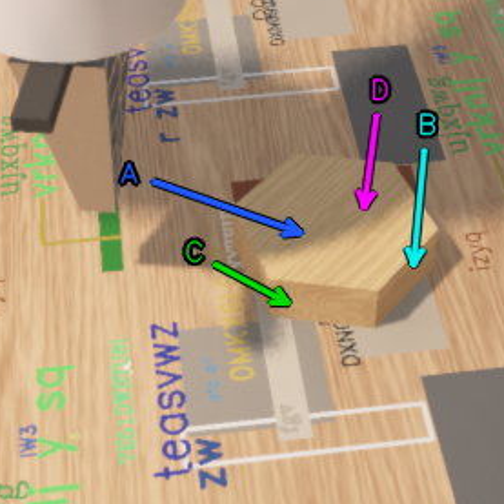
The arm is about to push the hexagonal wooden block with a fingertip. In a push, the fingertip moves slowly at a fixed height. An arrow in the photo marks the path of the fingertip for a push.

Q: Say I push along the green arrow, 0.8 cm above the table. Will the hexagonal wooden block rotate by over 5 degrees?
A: Yes

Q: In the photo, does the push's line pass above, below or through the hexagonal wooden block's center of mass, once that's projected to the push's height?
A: Below it

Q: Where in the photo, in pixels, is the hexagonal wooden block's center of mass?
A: (332, 237)

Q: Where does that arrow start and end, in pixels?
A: From (215, 264) to (287, 302)
